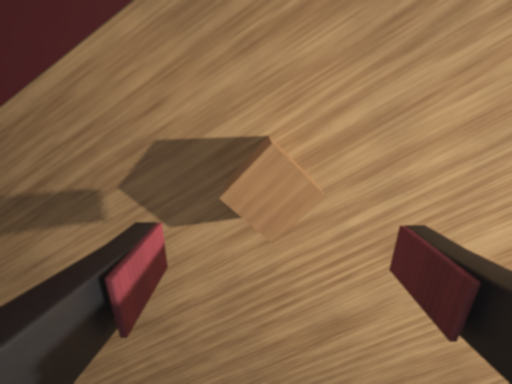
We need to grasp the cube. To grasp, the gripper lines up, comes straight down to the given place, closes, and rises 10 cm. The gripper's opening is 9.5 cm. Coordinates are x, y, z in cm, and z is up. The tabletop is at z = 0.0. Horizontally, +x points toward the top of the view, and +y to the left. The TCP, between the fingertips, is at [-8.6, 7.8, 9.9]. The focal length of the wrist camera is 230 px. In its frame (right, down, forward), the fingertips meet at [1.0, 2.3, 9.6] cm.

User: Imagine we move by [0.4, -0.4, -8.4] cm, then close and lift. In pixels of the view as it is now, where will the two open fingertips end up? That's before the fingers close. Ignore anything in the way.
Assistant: [211, 180] and [337, 182]

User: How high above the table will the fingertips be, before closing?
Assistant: 1.5 cm

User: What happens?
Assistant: It's held firmly, and lifts cleanly.
